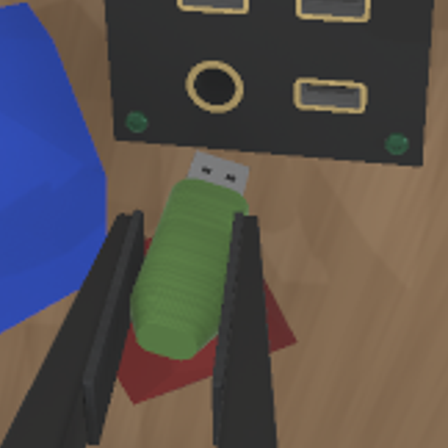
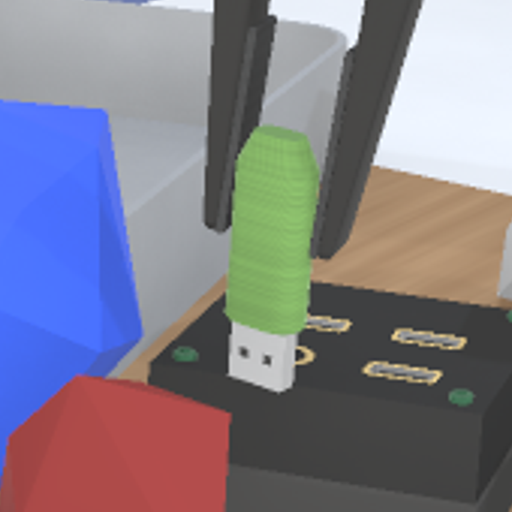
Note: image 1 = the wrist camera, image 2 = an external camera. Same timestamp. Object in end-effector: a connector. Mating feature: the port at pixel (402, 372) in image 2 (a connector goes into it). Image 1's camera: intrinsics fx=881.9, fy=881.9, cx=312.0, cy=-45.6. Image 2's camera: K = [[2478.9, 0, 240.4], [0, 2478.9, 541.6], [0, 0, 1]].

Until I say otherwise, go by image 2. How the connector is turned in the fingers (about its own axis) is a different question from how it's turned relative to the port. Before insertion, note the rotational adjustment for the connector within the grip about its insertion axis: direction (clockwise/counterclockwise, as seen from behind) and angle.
Counterclockwise, 16.2°
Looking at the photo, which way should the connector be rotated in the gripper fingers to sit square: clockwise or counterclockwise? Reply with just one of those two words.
counterclockwise
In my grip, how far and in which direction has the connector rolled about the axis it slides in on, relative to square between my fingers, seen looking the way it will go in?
16.2° clockwise
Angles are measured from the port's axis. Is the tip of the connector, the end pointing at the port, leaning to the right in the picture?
No
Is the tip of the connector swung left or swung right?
It's swung left.
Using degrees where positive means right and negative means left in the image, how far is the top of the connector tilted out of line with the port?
2.2°
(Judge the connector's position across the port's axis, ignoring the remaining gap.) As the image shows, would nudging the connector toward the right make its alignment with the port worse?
No
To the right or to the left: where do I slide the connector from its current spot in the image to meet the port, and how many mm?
To the right, 26.9 mm
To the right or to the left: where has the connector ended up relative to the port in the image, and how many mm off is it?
To the left, 26.9 mm
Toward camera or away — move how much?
11.7 mm away from the camera.
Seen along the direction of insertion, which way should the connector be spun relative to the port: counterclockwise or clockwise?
It should be spun counterclockwise.
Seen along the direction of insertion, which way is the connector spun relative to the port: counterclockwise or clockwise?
It's spun clockwise.
